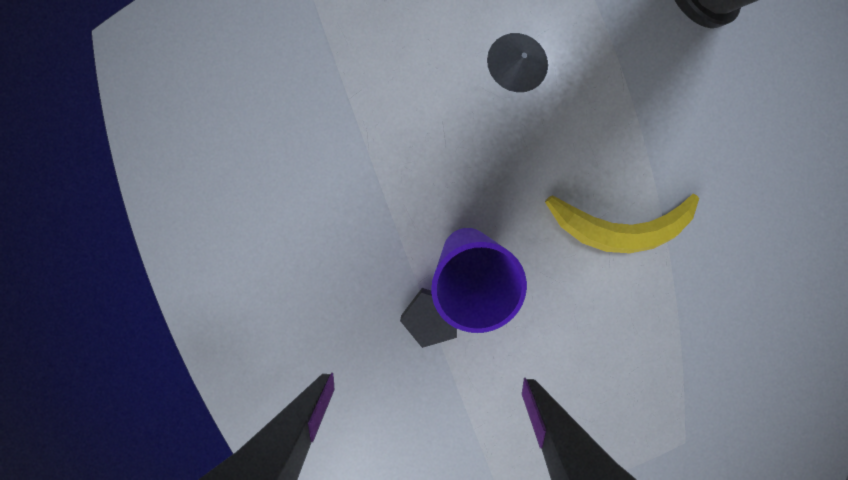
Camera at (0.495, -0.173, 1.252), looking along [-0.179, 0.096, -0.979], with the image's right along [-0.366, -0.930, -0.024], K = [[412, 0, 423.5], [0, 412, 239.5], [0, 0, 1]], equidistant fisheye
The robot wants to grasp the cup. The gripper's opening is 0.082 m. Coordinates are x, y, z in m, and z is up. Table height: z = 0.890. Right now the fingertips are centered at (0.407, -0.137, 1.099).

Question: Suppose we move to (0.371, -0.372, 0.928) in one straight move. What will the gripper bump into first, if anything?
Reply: Nothing

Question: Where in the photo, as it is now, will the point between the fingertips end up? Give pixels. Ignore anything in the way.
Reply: (687, 215)

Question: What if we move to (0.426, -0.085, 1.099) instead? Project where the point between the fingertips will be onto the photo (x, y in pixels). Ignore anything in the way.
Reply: (305, 383)

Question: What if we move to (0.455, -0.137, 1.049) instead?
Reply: (395, 258)

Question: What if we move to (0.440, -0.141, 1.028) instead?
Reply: (415, 270)

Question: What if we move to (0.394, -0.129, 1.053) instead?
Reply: (425, 365)
